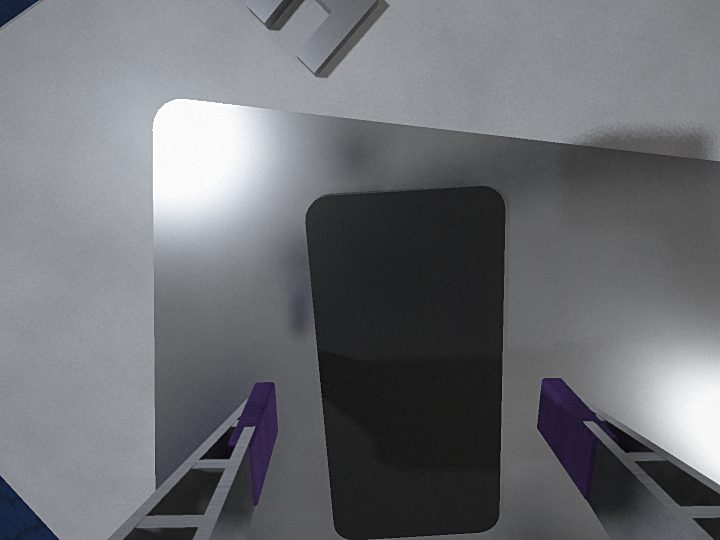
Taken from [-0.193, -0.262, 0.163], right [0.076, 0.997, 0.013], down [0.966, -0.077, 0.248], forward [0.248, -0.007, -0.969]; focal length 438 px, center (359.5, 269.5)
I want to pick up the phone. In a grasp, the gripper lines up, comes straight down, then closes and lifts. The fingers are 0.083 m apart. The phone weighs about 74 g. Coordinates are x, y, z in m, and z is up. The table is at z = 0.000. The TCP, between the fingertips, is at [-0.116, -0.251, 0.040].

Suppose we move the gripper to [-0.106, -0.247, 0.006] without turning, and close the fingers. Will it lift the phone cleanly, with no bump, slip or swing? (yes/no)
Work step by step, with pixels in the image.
Open fingertips: [304, 381] and [513, 378]
Their height above the table: 0.006 m
Way in: clear.
The fingers overlap it by 0.003 m from their tips.
Width at the pads: 0.071 m
Once gripped, the pads press on it head-on.
Weight: about 74 g
Center of mass: [410, 376], 0.001 m horizontally from the middle of where it's gripped
The pads can hold that.
Answer: yes
